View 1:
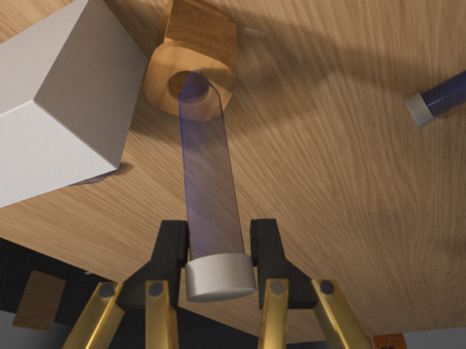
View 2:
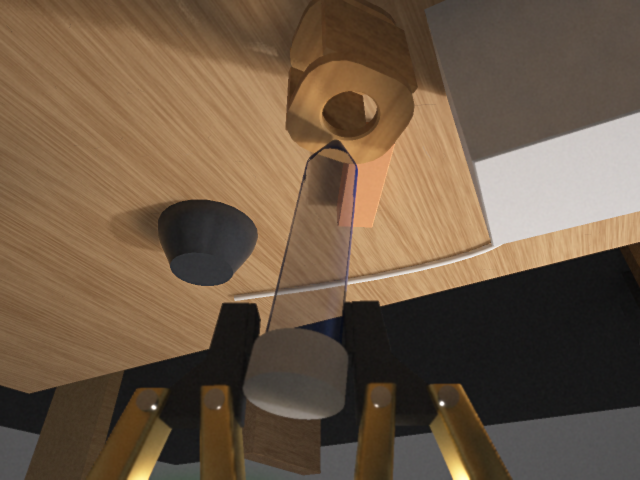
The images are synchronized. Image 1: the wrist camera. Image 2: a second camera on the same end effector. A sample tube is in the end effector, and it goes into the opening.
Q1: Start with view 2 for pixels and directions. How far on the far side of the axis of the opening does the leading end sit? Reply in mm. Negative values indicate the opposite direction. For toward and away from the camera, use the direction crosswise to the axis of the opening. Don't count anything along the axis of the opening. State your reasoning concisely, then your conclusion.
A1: View 2: leading end at (335, 144), opening at (349, 116)
View 1: leading end at (196, 73), opening at (189, 89)
Let g be the gap along the axis, d the offset away from view 2's camera, and s the offset to the right in view 2
s ≈ -6.1 mm
In view 2 it looks 10.1 mm out along the axis: 0.61 g + 0.79 d + 0.02 s = 10.1
In view 1 it looks -8.1 mm out along the axis: 0.62 g - 0.75 d + 0.23 s = -8.1
Solving: g = 2.5 mm, d = 11.0 mm
=> 11.0

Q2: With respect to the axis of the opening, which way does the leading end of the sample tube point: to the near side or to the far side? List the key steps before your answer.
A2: If it were straight, the sample tube would be seen about 41° from end-on
It's seen about 33° from end-on
Its rear end leans 41 - 33 = 8° to the near side, so its leading end points to the far side
=> far side

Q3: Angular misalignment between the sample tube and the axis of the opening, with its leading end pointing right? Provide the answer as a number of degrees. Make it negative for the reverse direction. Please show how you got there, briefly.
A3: Leading end at (335, 144)
50 mm back along its center line: (321, 231)
If it were straight, that would be at (340, 246)
The difference has a component of 17.7 px left
At about 3.08 px/mm, that's 17.7 / 3.08 = 5.7 mm
Its rear end leans asin(5.7 / 50) = 7° that way, so its leading end points right
=> 7

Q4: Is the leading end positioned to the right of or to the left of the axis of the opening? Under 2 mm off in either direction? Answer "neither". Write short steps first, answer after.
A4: Leading end at (335, 144), opening at (349, 116)
Gap along the axis ≈ 2.5 mm
Pushed straight in, it lands at (335, 140)
Its miss has a component of 15.6 px left
Scale that way ≈ 2.56 px/mm
Offset = 15.6 / 2.56 = 6.1 mm
=> left
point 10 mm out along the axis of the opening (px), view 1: (187, 101)
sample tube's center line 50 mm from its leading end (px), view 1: (206, 158)
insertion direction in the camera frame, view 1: [-0.01, -0.80, 0.60]
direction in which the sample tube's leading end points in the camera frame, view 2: [0.12, -0.71, 0.70]
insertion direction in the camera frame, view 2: [-0.01, -0.80, 0.60]
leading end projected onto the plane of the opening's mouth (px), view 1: (196, 70)
